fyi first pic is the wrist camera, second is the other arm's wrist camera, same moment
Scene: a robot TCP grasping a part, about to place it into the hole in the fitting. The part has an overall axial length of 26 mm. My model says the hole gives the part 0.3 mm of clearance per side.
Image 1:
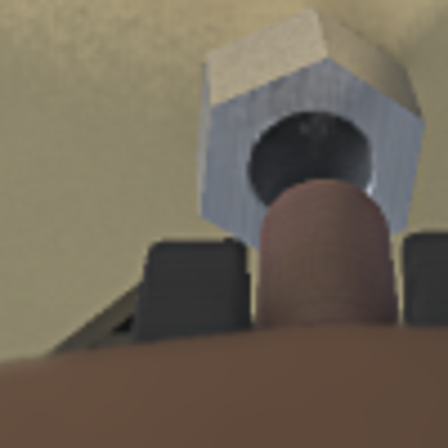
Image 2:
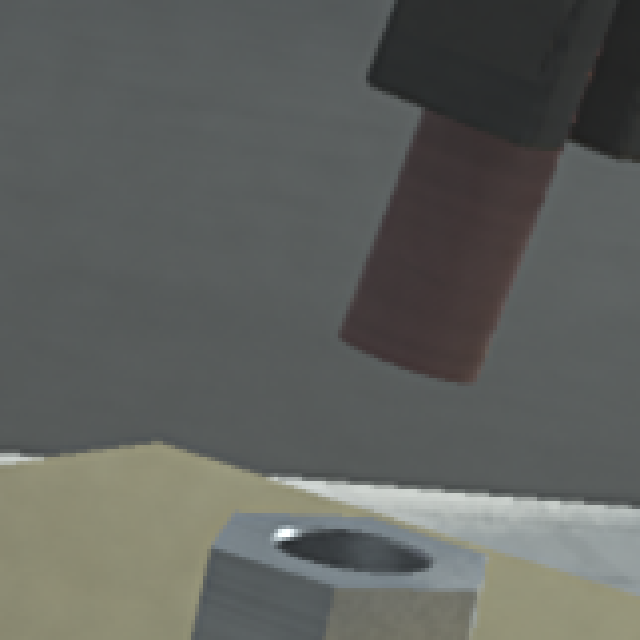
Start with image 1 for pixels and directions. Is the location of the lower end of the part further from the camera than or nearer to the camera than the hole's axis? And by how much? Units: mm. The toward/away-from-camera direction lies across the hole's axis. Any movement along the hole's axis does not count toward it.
nearer, 1 mm
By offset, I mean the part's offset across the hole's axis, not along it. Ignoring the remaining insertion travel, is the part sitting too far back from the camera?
No.
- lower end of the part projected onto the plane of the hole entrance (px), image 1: [308, 161]
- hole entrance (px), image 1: [311, 169]
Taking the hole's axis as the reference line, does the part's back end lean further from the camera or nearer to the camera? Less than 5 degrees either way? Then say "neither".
nearer
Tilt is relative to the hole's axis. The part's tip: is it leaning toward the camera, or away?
away
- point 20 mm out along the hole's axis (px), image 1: [336, 290]
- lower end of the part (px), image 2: [407, 357]
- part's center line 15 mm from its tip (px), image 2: [483, 155]
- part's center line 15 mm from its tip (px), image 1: [327, 321]
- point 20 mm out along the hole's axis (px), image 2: [412, 267]
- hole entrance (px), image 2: [353, 550]
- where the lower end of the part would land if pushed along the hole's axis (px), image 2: [366, 552]
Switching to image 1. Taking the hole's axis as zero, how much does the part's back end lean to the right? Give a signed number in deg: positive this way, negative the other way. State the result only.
-3.7
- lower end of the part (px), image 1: [324, 240]
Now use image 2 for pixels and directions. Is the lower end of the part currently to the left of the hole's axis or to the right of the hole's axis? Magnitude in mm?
right, 1 mm
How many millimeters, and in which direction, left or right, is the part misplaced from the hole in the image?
1 mm, right
